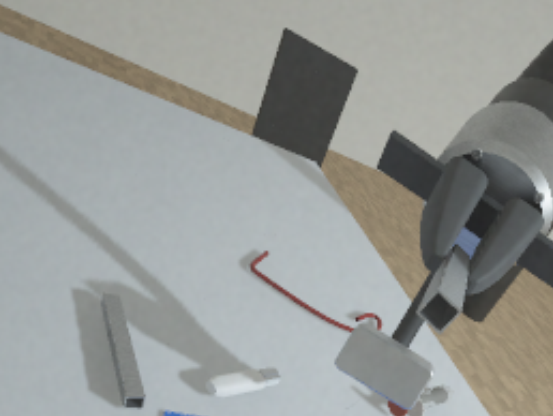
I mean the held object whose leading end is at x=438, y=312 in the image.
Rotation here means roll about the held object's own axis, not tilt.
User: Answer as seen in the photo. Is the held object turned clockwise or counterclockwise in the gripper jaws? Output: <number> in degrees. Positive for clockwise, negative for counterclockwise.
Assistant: 11
